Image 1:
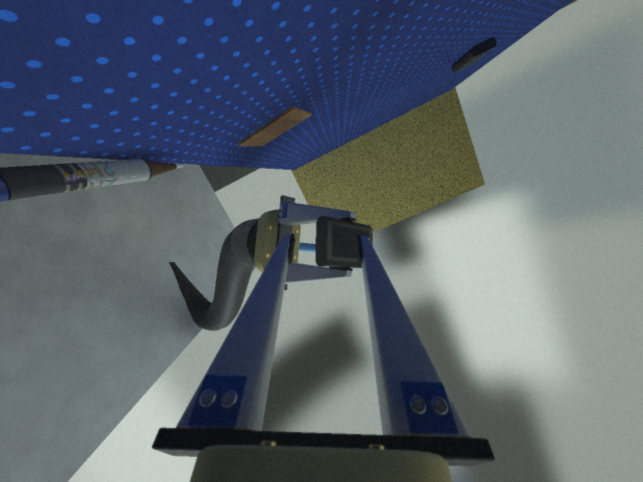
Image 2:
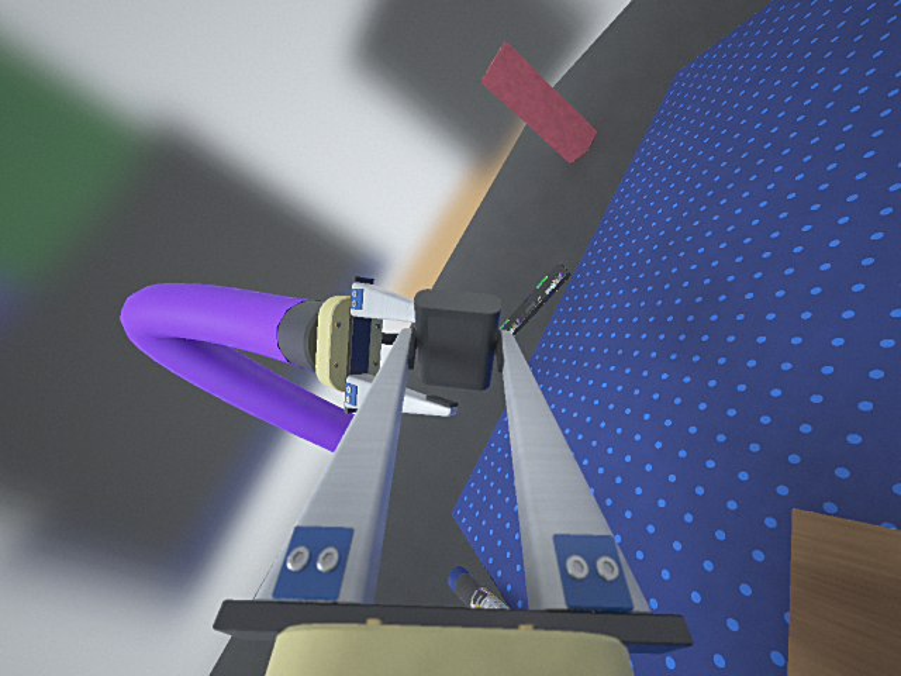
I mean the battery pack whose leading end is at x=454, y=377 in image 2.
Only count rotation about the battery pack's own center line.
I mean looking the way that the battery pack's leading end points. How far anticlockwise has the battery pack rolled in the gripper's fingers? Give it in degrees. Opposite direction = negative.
-6.3
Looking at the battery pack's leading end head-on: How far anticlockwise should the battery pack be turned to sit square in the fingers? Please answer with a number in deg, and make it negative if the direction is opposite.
-6.3
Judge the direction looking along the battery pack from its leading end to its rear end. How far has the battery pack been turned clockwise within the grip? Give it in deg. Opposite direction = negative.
-6.3
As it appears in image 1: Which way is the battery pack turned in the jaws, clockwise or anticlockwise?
anticlockwise
